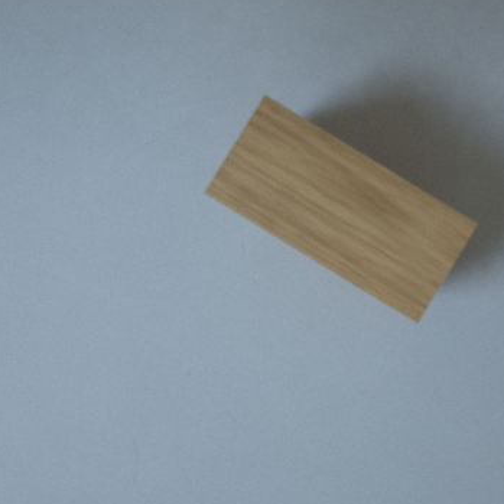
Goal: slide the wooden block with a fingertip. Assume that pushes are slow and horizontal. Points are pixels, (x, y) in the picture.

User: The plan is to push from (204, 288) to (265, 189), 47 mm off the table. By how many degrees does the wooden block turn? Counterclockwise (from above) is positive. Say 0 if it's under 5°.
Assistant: -21

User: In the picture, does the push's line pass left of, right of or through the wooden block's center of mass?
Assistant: Left of it

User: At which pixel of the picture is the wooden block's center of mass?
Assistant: (340, 211)

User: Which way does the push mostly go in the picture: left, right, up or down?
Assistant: up
